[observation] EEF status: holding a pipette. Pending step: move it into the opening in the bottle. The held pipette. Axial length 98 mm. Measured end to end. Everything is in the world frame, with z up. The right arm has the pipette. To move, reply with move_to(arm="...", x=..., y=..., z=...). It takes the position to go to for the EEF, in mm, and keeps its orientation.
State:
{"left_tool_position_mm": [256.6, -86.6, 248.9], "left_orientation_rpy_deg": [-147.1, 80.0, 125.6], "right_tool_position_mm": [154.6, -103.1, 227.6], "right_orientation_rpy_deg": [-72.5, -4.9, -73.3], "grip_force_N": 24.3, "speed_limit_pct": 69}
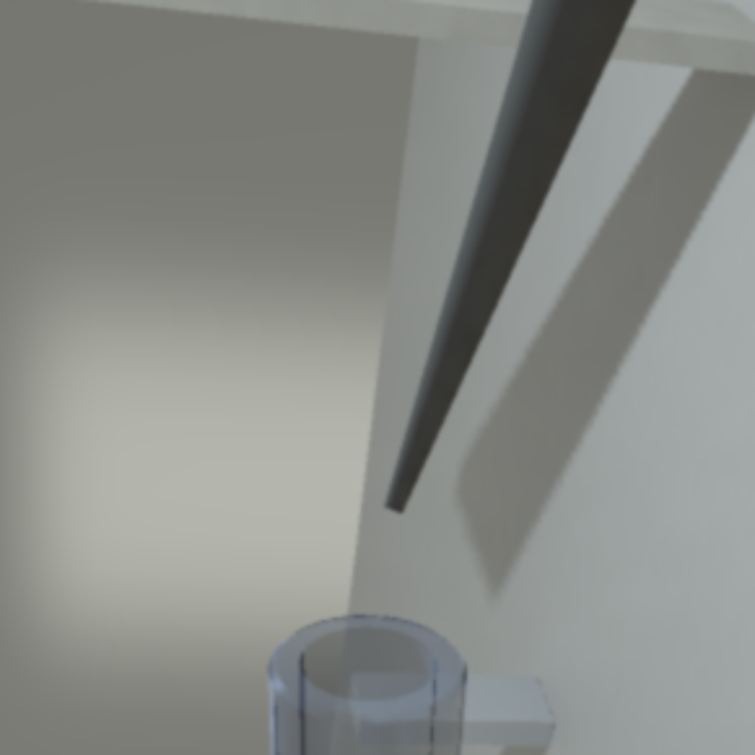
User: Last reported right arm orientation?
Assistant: [-72.5, -4.9, -73.3]
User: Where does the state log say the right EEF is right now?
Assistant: [154.6, -103.1, 227.6]
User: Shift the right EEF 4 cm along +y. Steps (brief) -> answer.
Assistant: Now at [154.6, -103.1, 227.6]
Move by [0.0, 40.0, 0.0]
x: 154.6 + 0.0 = 154.6
y: -103.1 + 40.0 = -63.1
z: 227.6 + 0.0 = 227.6
Answer: move_to(arm="right", x=154.6, y=-63.1, z=227.6)
